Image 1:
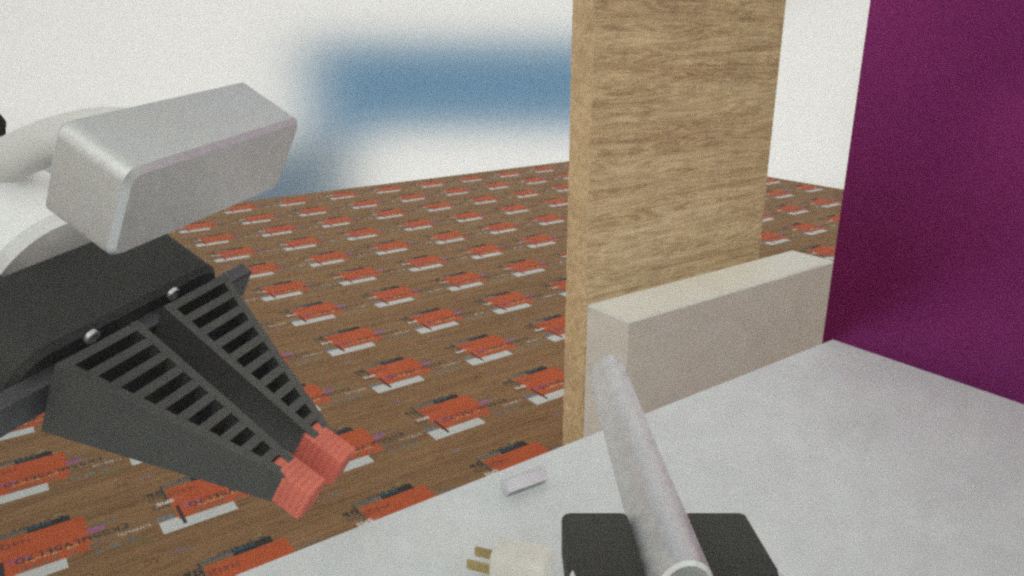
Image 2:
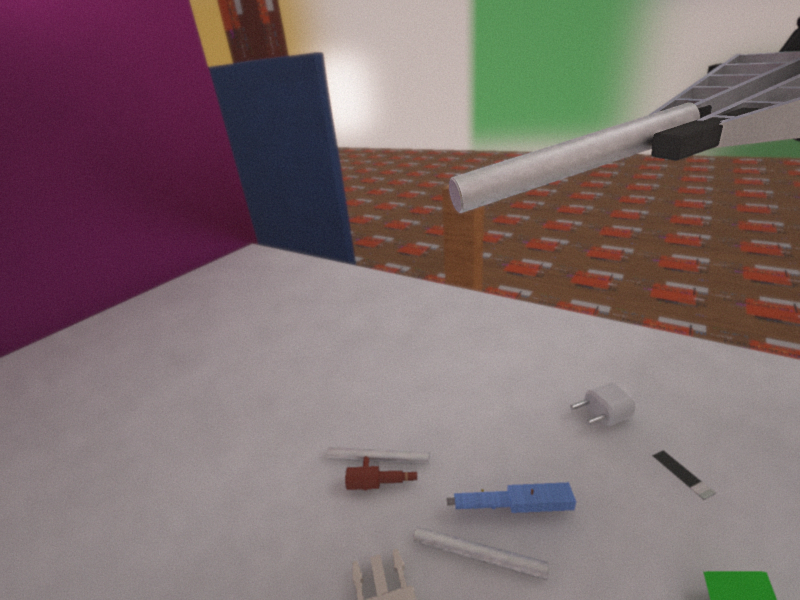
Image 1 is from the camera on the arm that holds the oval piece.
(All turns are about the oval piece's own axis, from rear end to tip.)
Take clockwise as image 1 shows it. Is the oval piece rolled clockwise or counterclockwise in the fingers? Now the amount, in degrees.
18° clockwise
